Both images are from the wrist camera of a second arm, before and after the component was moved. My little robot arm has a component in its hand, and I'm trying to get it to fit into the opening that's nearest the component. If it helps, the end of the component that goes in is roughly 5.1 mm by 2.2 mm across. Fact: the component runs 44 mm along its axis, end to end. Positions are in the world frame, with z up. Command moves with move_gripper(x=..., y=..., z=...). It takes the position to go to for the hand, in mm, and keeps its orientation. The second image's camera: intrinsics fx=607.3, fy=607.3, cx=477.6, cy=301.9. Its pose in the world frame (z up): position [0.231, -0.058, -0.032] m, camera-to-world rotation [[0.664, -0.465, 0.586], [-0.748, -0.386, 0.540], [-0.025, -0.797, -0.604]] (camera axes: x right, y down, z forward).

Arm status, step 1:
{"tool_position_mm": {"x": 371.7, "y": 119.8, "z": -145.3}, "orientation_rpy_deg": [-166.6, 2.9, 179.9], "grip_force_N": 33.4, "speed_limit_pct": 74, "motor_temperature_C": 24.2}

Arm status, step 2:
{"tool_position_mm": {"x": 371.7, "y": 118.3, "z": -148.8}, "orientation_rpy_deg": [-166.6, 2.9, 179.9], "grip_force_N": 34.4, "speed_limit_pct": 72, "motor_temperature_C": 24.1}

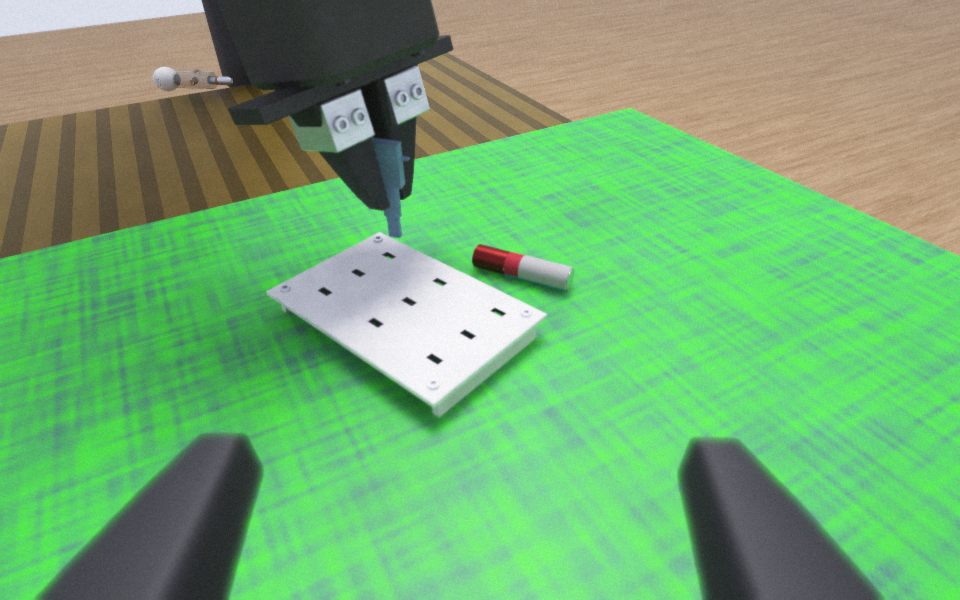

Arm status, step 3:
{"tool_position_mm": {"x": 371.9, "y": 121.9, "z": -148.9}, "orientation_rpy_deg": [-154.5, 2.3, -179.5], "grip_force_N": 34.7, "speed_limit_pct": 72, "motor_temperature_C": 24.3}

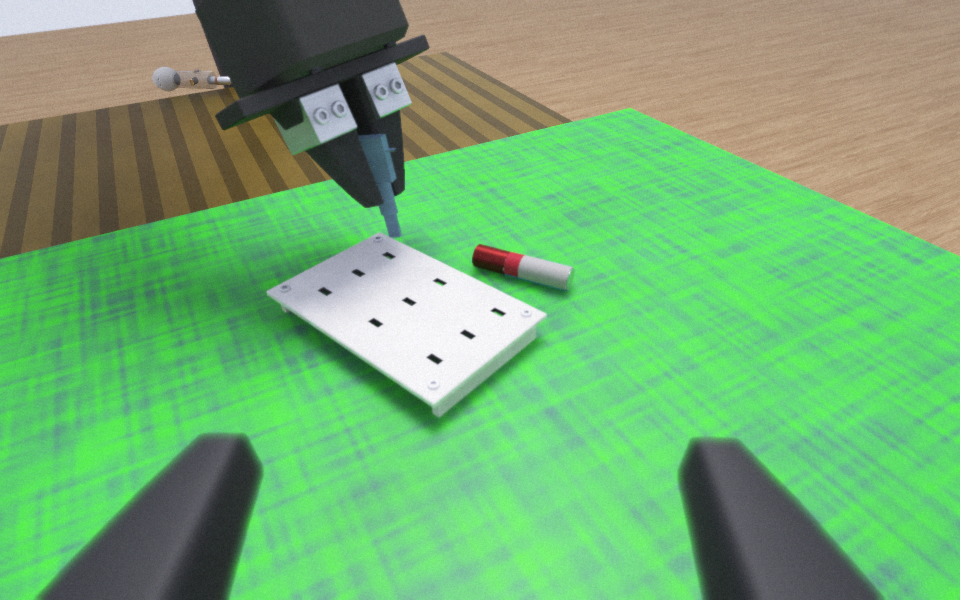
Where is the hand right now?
{"x": 371.9, "y": 121.9, "z": -148.9}
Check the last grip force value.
34.7 N
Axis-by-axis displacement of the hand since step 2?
{"x": 0.2, "y": 3.6, "z": -0.1}
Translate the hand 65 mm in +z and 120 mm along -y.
move_gripper(x=371.9, y=1.9, z=-83.9)
